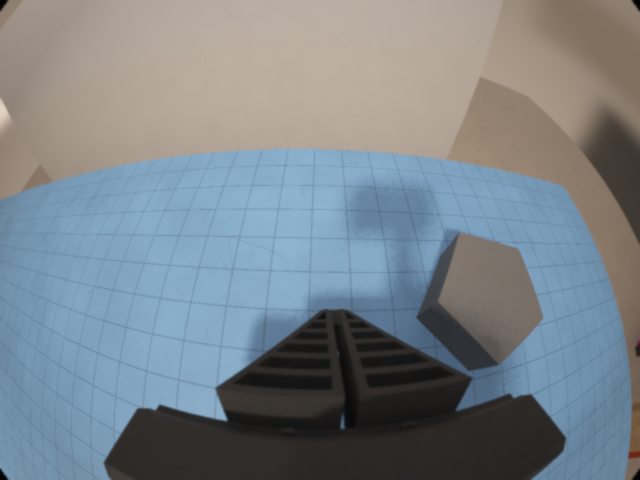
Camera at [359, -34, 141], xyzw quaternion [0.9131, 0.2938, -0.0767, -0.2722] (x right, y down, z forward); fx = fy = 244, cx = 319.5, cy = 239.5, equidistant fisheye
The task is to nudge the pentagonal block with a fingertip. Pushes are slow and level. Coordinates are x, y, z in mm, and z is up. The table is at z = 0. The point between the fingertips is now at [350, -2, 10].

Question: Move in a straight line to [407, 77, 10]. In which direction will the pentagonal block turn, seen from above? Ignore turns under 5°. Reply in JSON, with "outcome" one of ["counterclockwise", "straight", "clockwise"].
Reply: {"outcome": "clockwise"}

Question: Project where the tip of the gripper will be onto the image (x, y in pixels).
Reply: [466, 268]
